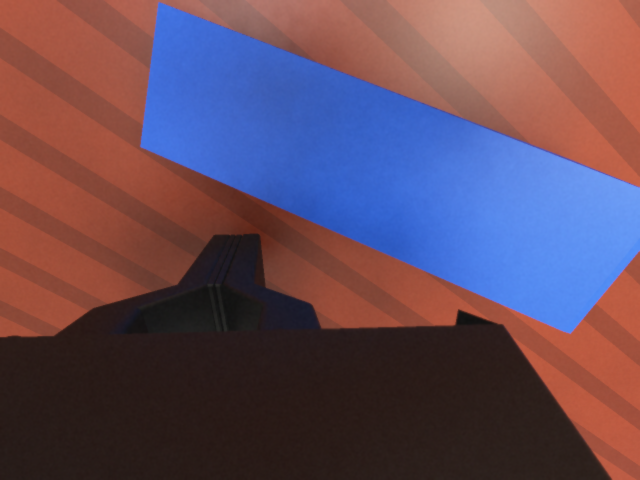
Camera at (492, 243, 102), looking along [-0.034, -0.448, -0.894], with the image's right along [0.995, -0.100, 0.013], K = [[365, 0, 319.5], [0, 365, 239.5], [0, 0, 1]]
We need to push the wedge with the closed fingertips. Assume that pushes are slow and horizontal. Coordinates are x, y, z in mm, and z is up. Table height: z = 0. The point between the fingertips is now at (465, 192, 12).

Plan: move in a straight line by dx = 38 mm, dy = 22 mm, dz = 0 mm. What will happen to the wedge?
It slides, and turns clockwise by about 25° (seen from above).

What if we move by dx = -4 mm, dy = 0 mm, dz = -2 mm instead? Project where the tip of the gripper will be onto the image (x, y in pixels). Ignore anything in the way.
(229, 263)
